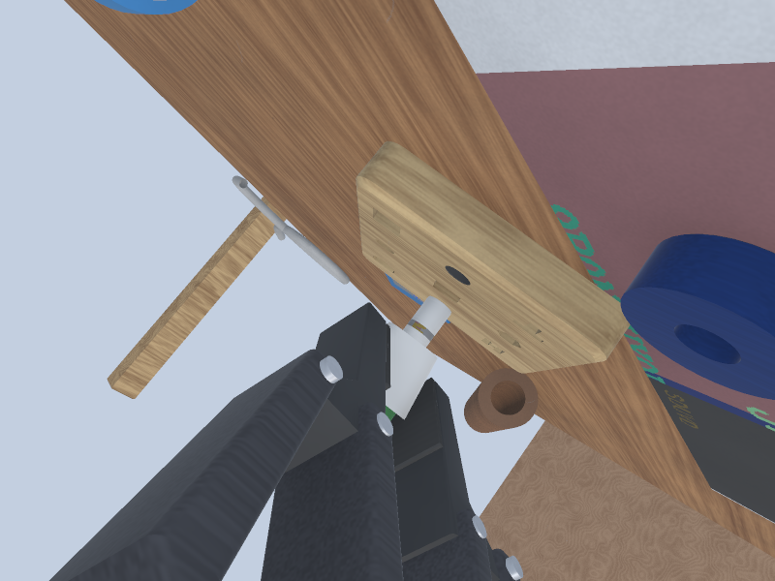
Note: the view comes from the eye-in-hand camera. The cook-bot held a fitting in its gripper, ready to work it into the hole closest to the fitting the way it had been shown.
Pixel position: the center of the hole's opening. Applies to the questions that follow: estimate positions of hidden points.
(457, 275)

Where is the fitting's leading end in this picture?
(440, 304)

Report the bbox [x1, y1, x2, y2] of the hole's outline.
[445, 266, 469, 284]

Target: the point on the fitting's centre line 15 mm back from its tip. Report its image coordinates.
(407, 348)

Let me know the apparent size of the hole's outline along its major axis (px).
29

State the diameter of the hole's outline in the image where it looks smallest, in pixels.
8

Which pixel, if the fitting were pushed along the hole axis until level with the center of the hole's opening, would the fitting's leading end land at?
(458, 280)

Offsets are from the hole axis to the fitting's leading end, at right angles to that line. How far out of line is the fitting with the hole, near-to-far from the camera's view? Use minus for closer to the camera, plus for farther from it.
+3.2 mm

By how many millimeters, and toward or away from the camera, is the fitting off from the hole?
3.2 mm away from the camera.
